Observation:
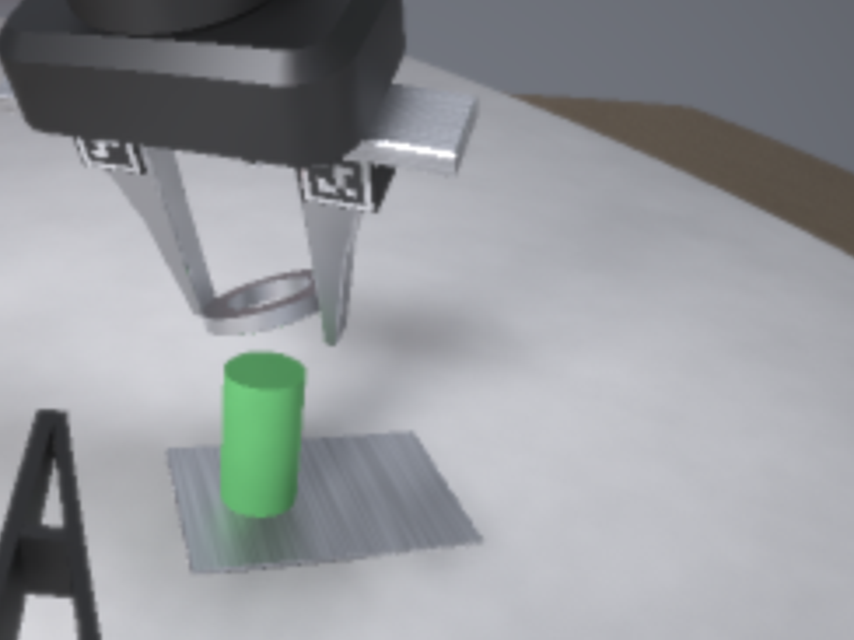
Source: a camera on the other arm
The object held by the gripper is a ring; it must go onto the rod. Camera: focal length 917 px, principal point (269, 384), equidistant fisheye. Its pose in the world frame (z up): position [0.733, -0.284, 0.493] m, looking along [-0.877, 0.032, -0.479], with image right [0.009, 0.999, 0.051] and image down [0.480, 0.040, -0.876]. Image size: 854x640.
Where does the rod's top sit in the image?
(265, 369)
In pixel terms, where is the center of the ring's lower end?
(273, 309)
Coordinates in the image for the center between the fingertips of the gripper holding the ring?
(268, 320)
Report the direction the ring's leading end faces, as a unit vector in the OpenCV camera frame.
[0.27, 0.91, 0.32]
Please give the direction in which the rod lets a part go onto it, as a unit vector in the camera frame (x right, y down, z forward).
[-0.05, 0.88, 0.48]
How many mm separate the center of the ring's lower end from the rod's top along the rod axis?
17.1 mm
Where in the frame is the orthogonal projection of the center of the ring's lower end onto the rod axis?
(268, 313)
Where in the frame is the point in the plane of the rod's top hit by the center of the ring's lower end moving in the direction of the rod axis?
(269, 365)
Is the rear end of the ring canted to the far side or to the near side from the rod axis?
far side
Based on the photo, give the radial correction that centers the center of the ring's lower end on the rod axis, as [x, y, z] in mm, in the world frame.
[2.4, -1.3, 0.0]
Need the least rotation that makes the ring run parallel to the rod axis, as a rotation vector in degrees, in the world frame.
[-19, 9, 0]
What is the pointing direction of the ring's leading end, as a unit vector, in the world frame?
[0.15, 0.32, -0.94]
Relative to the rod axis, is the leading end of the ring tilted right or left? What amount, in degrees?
19° right
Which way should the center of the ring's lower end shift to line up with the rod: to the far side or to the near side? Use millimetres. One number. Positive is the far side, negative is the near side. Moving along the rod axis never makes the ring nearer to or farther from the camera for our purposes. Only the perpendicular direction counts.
-2.5
